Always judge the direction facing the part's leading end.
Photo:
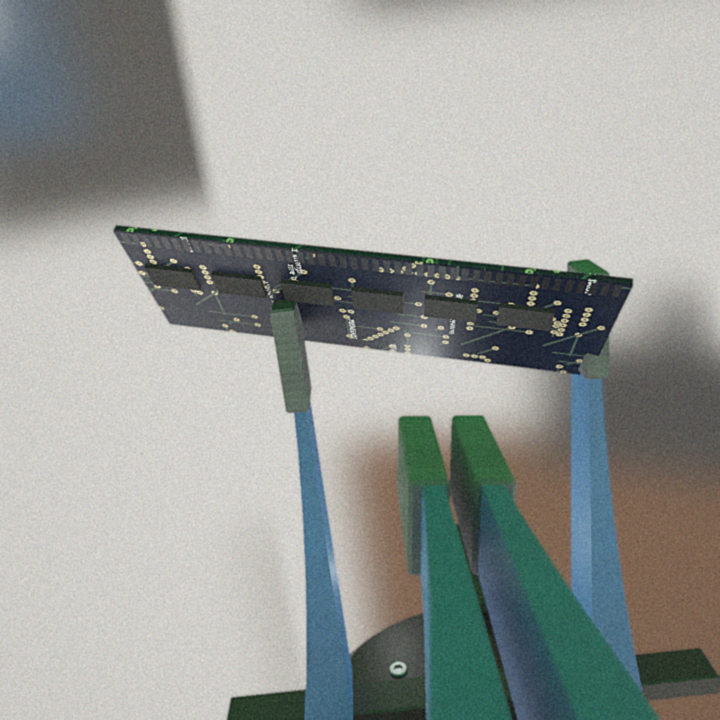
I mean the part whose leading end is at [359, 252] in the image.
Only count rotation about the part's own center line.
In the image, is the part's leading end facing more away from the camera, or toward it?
toward
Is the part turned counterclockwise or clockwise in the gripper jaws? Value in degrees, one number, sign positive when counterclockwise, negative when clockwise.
-15
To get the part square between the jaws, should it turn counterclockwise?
yes
